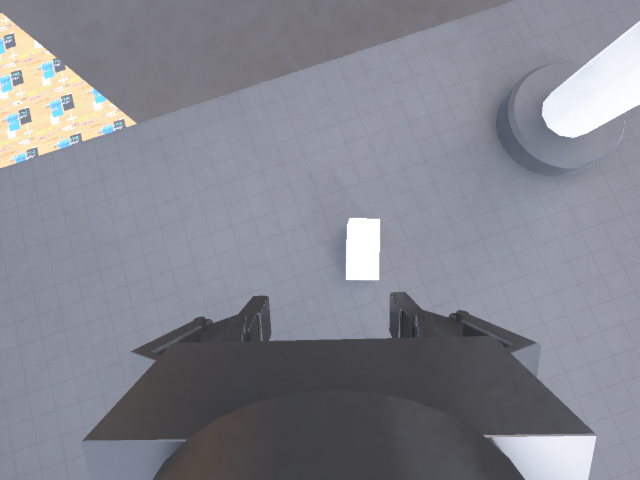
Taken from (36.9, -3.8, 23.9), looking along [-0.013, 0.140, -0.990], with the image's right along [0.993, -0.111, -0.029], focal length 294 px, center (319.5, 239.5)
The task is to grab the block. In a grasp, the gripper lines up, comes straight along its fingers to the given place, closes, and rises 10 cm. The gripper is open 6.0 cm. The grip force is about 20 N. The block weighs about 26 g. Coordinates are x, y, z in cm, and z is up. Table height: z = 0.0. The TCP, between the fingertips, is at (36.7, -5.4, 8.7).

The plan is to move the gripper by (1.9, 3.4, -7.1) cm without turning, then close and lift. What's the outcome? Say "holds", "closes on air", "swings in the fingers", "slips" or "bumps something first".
holds

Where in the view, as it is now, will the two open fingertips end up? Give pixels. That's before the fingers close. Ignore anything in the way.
(309, 255) and (388, 253)
